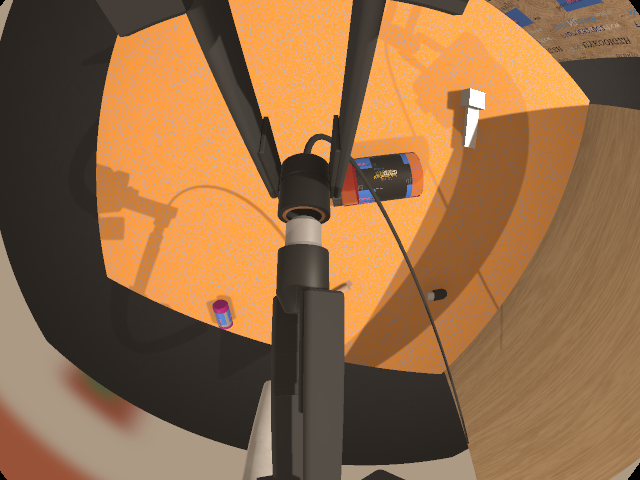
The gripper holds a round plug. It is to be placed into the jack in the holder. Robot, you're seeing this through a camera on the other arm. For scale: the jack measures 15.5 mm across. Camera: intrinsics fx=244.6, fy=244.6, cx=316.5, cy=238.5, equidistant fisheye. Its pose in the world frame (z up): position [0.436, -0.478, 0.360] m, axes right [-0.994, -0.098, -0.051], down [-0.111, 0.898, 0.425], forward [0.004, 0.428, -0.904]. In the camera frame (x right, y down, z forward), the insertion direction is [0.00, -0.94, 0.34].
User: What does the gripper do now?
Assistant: It's lined up and straight, so guide it straight in.
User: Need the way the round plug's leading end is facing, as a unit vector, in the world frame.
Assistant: [0.11, -0.69, -0.71]
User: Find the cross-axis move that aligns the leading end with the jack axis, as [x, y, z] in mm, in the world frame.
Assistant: [0.0, 0.0, 0.0]
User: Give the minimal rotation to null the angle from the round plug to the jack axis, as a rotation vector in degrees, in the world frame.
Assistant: [0, 0, 0]
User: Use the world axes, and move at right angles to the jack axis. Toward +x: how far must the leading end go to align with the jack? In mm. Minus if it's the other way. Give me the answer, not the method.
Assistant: 0
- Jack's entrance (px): (303, 216)
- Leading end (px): (303, 220)
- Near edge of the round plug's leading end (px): (303, 215)
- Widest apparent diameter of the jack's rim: 36 px
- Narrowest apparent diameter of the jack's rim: 15 px
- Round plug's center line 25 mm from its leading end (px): (302, 278)
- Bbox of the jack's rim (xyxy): [286, 208, 321, 223]
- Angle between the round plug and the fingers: 1°
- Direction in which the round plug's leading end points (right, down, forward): [0.00, -0.94, 0.35]
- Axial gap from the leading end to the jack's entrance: 2 mm
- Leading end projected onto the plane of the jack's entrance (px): (303, 216)
